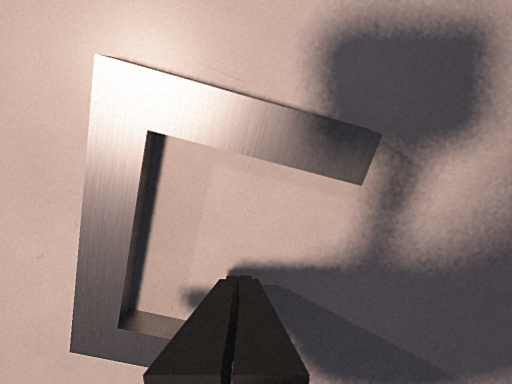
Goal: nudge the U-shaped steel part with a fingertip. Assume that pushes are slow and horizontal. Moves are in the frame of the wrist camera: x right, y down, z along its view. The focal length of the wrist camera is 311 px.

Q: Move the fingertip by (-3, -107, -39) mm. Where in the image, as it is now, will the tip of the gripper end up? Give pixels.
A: (225, 11)

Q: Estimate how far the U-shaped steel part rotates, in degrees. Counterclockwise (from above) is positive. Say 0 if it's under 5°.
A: 16
